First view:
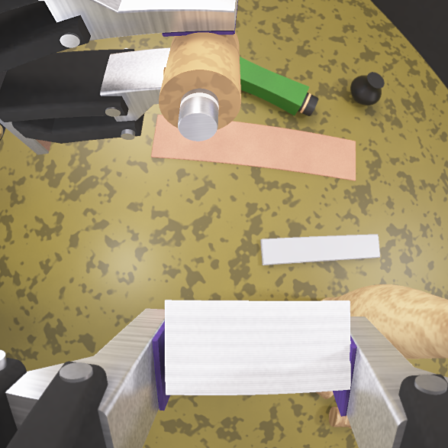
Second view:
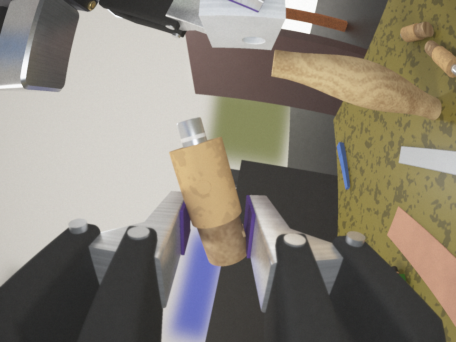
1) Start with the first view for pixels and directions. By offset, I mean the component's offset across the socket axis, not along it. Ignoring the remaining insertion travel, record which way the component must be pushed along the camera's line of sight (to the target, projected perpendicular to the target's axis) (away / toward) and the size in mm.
Away, 19.7 mm

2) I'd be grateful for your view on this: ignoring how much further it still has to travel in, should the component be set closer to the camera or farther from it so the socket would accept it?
farther

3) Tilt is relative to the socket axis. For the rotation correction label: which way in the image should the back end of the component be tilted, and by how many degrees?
Right, 3°

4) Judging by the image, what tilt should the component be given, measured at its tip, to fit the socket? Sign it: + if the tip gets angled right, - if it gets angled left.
-3°

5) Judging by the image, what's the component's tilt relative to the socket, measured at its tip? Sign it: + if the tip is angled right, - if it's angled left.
3°

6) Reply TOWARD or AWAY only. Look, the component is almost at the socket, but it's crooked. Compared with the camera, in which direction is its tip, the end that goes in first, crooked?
TOWARD

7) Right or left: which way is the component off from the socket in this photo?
It's off to the left.

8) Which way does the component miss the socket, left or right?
left

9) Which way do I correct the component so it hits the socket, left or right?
right
